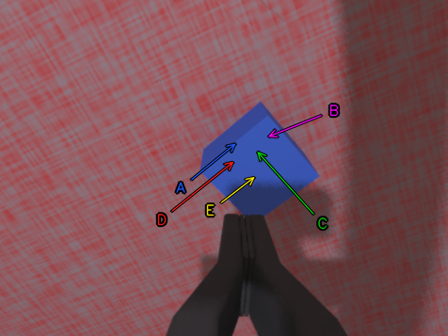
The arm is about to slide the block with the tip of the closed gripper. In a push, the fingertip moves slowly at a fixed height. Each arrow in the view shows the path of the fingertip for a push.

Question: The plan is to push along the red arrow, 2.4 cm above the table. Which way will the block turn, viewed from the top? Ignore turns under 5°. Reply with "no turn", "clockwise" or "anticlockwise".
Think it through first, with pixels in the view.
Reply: The push goes from [171, 211] to [232, 162].
In the view, it goes mostly right.
The center of mass is at [256, 161].
The push's line passes above the center of mass.
Pushing right, above the center of mass, turns it clockwise.
Answer: clockwise
